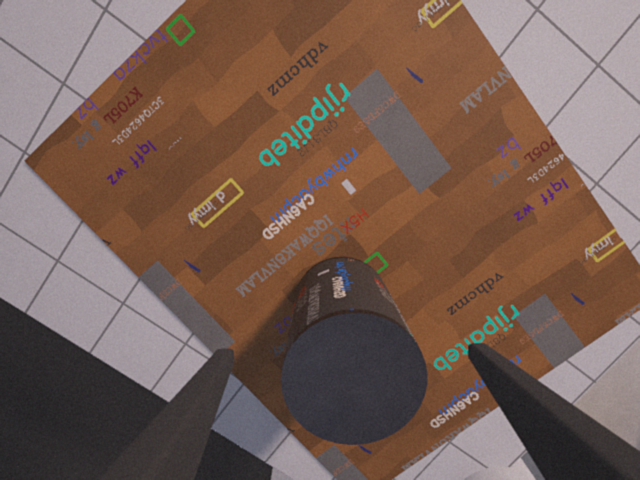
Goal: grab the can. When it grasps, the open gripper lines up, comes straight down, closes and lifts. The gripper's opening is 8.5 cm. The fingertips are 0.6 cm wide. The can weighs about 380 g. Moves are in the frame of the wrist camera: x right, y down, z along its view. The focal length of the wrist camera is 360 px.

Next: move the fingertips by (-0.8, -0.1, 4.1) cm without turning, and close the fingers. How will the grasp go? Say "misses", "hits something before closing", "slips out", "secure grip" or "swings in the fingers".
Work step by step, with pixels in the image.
Open fingertips: (238, 325) and (416, 321)
Their height above the table: 11.3 cm
Way in: clear.
Between the pads: nothing. They close 0.3 cm short of it.
Answer: misses

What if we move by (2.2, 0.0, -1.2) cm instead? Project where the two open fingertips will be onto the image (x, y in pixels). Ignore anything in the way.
(291, 367) and (548, 361)

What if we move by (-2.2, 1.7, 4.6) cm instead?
(211, 360) and (383, 356)

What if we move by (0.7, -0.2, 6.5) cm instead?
(275, 312) and (432, 309)

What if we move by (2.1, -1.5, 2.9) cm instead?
(298, 300) and (489, 295)
